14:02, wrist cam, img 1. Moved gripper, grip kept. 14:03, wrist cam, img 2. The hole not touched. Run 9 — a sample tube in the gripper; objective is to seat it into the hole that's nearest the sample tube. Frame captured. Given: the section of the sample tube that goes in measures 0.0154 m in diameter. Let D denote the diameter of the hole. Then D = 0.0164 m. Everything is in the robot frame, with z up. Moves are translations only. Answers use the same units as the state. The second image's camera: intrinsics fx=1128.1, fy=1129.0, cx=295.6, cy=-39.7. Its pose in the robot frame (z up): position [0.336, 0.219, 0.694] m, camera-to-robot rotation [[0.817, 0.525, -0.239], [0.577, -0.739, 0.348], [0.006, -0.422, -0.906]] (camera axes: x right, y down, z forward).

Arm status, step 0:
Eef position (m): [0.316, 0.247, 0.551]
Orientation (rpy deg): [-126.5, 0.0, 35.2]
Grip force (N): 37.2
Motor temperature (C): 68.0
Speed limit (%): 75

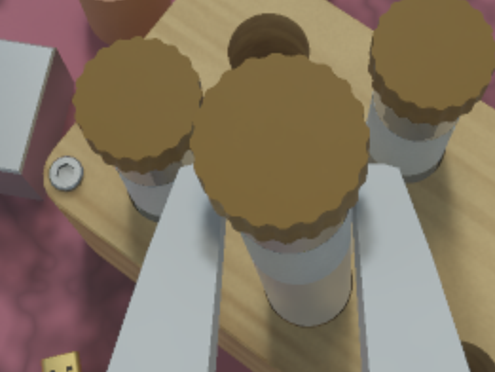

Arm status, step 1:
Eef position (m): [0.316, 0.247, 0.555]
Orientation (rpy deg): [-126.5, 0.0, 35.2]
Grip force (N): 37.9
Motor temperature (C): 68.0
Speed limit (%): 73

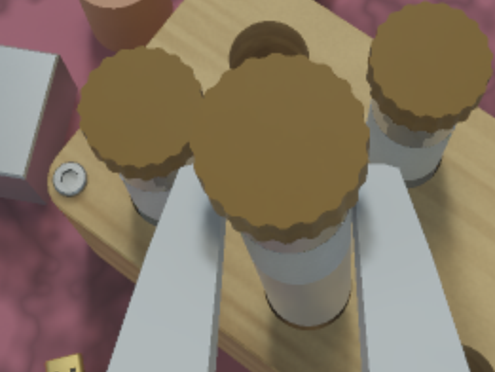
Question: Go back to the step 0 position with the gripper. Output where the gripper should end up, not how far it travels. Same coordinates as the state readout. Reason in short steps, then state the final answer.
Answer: Now at [0.316, 0.247, 0.555]
Move by [0.000, 0.000, -0.004]
x: 0.316 + 0.000 = 0.316
y: 0.247 + 0.000 = 0.247
z: 0.555 - 0.004 = 0.551
Answer: [0.316, 0.247, 0.551]
